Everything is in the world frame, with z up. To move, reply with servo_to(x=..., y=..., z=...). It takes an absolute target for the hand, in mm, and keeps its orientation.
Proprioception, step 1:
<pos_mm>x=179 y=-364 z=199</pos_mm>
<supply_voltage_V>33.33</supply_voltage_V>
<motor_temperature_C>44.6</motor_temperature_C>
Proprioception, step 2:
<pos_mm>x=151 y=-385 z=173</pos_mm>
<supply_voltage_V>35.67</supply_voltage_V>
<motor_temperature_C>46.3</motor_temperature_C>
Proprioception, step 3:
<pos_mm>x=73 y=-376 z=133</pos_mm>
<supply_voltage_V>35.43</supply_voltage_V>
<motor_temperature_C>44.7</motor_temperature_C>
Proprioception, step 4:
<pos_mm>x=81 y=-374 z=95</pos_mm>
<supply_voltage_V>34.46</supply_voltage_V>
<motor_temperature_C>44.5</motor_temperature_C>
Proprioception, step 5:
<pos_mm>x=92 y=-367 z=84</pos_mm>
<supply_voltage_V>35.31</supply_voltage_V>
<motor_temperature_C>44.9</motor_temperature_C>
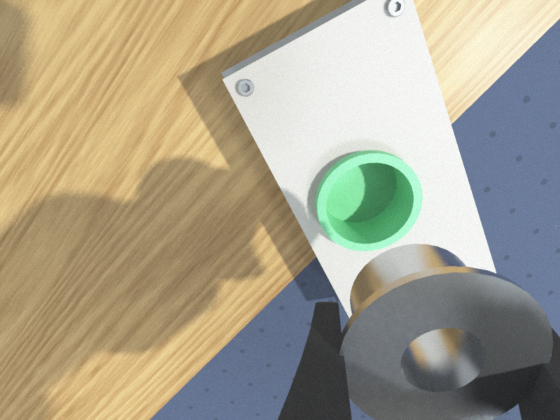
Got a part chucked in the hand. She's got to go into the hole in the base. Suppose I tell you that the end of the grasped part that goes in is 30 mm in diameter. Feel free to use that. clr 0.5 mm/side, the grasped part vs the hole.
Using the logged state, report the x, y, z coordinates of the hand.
x=92 y=-367 z=84

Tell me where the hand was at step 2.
x=151 y=-385 z=173
